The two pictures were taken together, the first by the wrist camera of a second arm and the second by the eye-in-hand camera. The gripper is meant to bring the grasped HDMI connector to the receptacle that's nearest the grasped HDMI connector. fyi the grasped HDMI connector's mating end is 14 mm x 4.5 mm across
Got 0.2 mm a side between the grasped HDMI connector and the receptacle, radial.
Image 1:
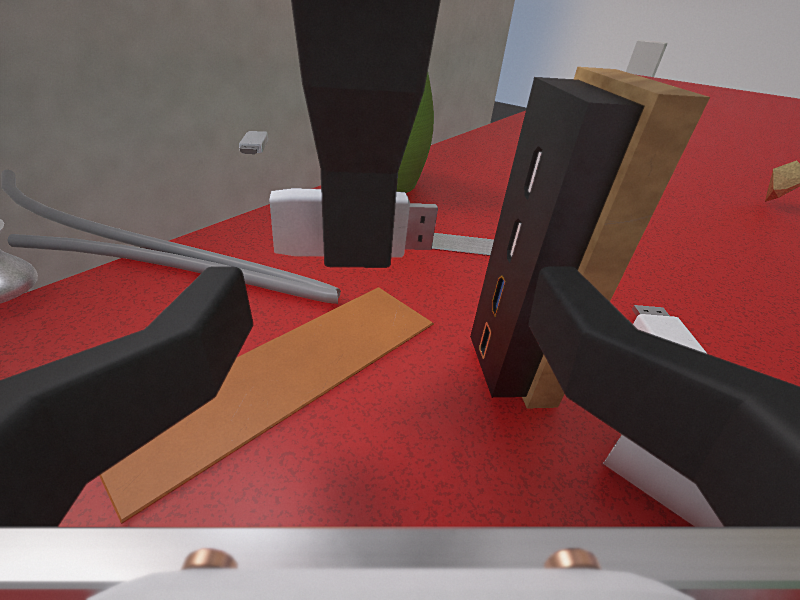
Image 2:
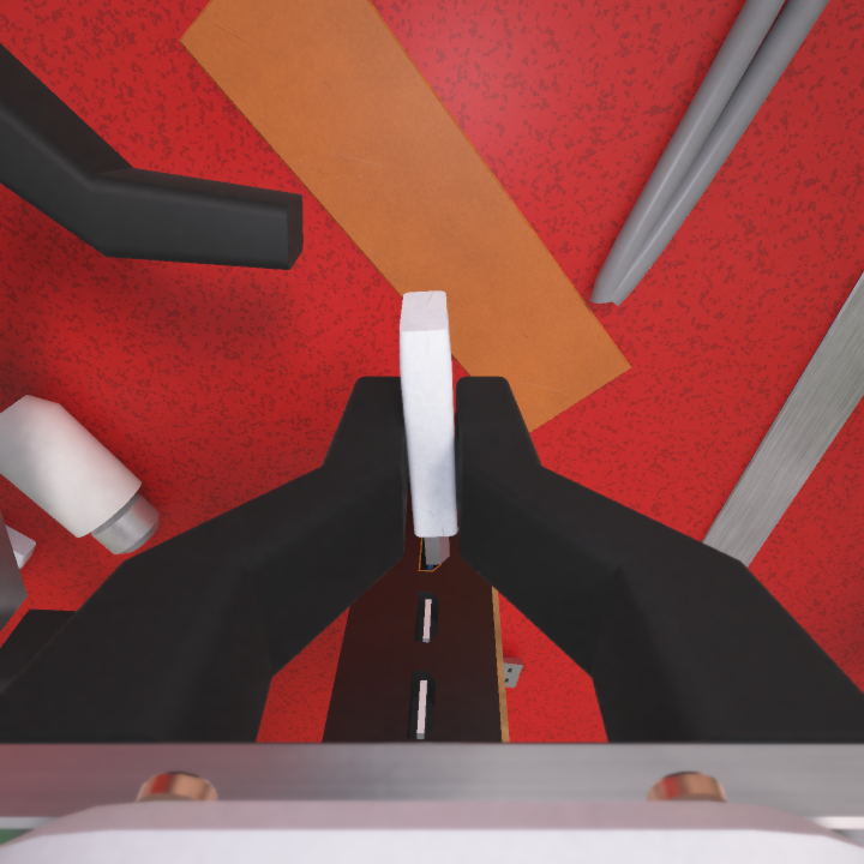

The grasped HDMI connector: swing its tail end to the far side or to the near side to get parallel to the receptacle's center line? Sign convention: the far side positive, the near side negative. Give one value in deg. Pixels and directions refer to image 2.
1

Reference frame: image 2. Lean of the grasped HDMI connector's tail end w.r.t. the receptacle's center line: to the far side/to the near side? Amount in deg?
1° to the near side

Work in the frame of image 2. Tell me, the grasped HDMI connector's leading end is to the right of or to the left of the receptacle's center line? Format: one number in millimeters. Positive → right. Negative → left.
2.2

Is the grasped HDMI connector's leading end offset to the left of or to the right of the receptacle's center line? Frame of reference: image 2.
right

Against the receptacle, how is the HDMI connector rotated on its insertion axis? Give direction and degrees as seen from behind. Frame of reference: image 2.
Anticlockwise 2°

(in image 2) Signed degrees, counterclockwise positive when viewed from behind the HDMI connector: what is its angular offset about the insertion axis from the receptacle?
+2

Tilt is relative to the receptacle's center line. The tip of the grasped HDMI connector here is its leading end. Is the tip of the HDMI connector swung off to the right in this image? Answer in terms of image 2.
Yes.

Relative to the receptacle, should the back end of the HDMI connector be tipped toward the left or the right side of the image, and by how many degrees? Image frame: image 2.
Toward the right side, 3 degrees

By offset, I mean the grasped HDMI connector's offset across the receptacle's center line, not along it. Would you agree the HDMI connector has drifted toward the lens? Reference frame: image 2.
Yes

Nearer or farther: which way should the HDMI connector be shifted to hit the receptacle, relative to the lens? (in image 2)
Farther
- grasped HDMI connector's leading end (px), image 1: x=433, y=226
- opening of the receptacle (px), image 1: x=513, y=239
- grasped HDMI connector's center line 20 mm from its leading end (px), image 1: x=369, y=224
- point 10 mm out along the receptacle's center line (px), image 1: x=482, y=239
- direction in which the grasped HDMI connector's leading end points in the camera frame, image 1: [0.99, -0.01, 0.16]
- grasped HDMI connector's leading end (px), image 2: x=437, y=539
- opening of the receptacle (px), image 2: x=427, y=615
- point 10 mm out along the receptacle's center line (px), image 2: x=427, y=584
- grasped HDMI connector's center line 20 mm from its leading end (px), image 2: x=432, y=457
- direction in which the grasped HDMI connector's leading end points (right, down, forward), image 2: [0.05, 0.84, 0.54]
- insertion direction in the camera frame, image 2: [0.00, 0.86, 0.52]
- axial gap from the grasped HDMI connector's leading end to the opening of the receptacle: 25.6 mm
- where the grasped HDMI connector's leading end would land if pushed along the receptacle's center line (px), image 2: x=437, y=626
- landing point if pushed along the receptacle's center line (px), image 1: x=512, y=228
